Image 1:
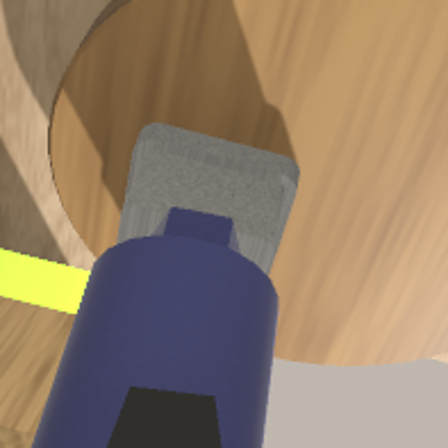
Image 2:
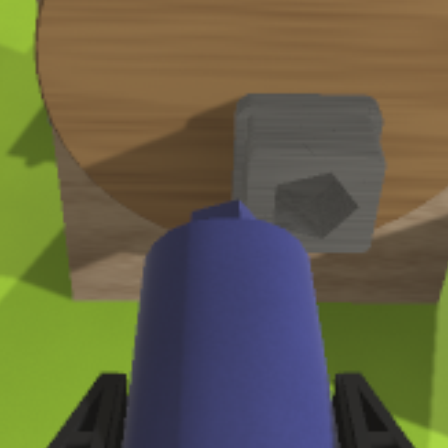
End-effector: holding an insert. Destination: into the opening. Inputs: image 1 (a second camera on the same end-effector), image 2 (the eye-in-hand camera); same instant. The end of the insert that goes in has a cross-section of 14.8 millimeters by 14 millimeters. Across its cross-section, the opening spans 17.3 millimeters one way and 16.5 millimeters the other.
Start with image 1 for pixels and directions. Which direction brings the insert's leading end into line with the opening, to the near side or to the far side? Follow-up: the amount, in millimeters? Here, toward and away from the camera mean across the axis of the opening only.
far side, 16.8 mm
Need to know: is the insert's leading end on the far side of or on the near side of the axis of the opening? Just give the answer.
near side
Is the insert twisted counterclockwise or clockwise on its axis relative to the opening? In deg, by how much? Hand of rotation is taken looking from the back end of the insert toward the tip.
counterclockwise, 2°
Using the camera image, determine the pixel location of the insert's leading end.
(197, 239)
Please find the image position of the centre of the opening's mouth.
(187, 273)
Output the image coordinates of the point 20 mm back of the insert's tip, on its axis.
(170, 355)
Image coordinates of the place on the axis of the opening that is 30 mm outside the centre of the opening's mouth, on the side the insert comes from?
(137, 441)
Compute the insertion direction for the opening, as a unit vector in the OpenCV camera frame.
[0.12, -0.60, 0.79]
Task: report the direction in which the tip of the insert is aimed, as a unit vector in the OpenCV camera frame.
[0.07, -0.61, 0.79]
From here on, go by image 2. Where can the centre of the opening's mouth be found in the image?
(312, 206)
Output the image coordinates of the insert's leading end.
(225, 229)
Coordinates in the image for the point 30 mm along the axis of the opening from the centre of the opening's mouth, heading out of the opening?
(333, 336)
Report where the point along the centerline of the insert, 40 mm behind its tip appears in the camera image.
(230, 426)
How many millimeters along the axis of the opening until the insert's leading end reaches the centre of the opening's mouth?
6.8 mm
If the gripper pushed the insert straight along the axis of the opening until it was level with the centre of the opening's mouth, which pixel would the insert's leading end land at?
(225, 203)
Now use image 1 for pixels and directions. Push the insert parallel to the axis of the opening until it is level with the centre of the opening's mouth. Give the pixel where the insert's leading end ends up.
(206, 206)
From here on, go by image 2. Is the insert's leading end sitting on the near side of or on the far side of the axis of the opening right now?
near side
